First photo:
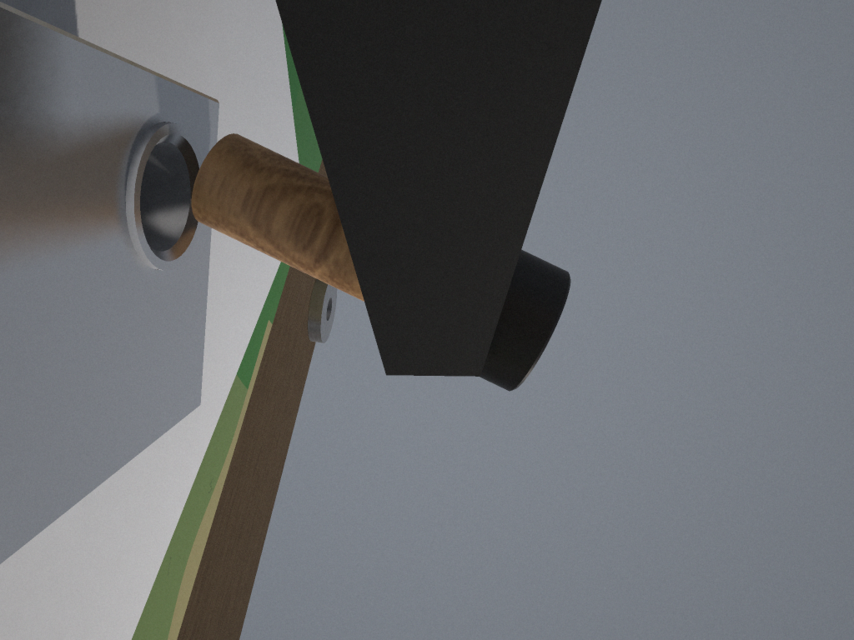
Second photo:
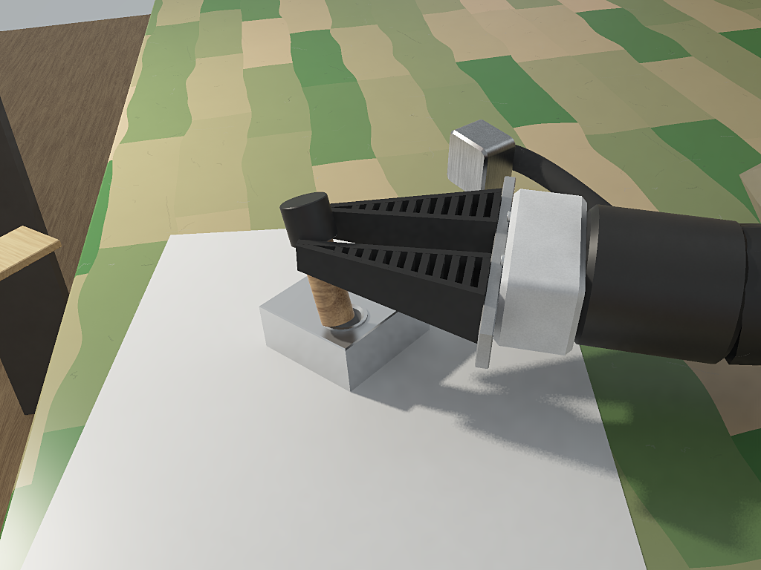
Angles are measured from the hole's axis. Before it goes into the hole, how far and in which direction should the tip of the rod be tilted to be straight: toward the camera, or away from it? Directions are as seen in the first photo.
3° toward the camera

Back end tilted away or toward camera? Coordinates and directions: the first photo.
toward

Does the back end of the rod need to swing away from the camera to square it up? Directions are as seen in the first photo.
Yes

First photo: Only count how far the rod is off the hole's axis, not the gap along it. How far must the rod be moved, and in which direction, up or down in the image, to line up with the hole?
4 mm down

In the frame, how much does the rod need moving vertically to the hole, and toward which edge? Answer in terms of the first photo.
4 mm, toward the bottom edge

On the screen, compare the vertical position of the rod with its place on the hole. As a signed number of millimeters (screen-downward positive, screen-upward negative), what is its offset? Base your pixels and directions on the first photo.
-4 mm

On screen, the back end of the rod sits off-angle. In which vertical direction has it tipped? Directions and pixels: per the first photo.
Down

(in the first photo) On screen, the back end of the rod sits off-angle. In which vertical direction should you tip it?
Up

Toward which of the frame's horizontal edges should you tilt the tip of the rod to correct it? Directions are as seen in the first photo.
Toward the bottom edge

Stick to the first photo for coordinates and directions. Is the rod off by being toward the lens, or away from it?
Away from the lens, 8 mm.

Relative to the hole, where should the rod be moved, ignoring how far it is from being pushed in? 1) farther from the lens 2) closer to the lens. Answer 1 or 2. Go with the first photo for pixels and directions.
2
